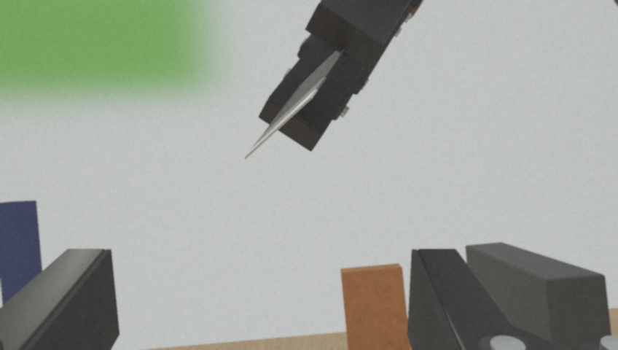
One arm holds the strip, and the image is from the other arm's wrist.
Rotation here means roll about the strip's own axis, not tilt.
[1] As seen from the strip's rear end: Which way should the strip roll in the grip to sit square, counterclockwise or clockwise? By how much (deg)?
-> 13 degrees clockwise
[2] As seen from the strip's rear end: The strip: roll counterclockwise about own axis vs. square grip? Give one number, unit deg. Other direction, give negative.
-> 13
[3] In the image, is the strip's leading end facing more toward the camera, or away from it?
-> toward
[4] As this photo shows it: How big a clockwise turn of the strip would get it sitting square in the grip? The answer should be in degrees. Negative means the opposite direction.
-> -13
